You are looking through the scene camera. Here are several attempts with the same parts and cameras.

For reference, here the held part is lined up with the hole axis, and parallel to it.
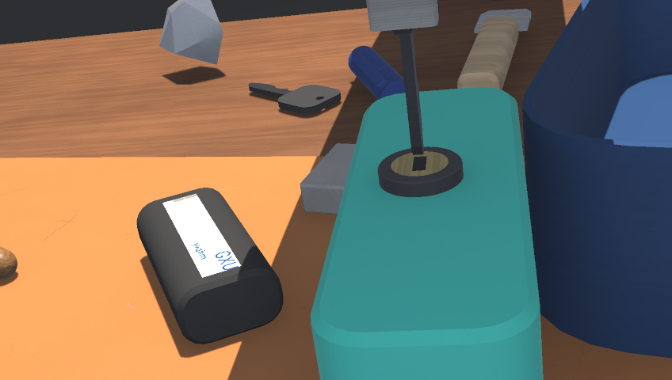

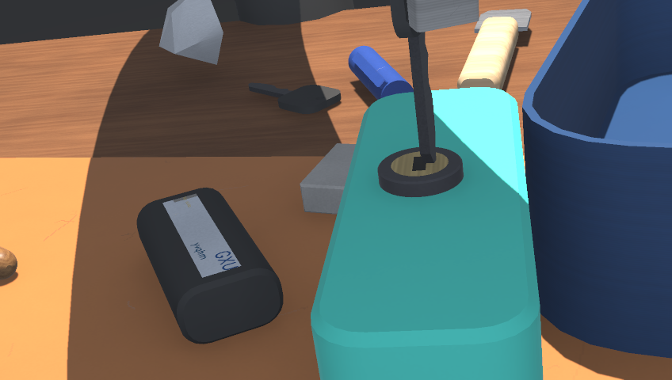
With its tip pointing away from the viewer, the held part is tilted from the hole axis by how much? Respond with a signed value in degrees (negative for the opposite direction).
-5.4
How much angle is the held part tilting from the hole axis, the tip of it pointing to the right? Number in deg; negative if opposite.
0.2
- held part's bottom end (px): [430, 161]
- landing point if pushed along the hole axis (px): [430, 162]

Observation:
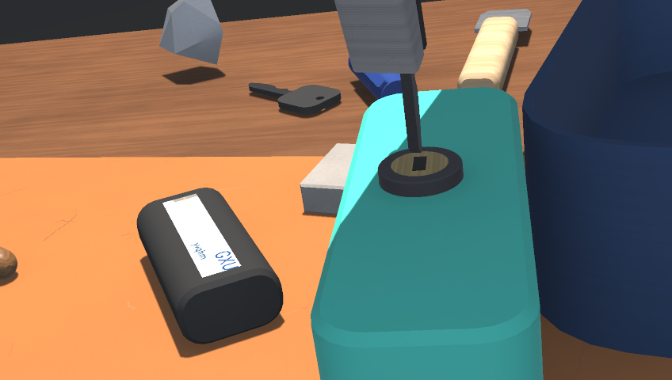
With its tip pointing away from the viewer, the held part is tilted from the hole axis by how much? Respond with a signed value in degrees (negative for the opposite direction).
12.0
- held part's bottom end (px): [416, 149]
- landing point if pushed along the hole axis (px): [417, 160]

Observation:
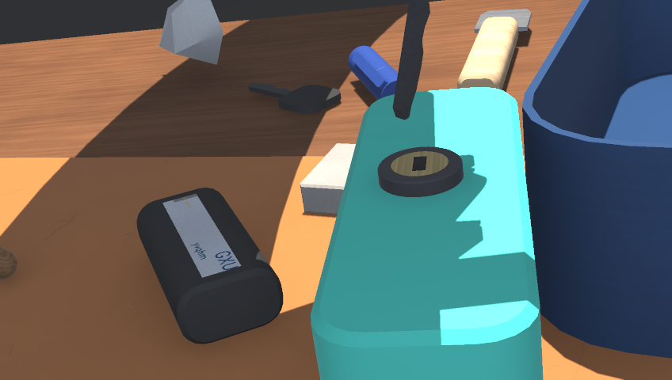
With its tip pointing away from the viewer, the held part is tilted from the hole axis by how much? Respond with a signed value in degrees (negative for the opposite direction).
1.8
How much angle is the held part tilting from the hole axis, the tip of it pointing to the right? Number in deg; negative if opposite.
-14.1
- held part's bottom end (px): [402, 117]
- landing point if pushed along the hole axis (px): [407, 160]

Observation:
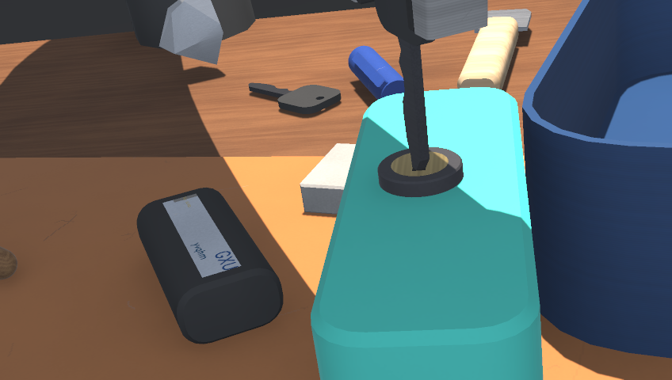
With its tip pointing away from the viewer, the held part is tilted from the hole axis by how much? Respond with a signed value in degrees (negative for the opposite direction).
-0.5
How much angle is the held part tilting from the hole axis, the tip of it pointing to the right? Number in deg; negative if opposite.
-0.7
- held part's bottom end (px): [418, 167]
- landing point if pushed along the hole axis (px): [419, 172]
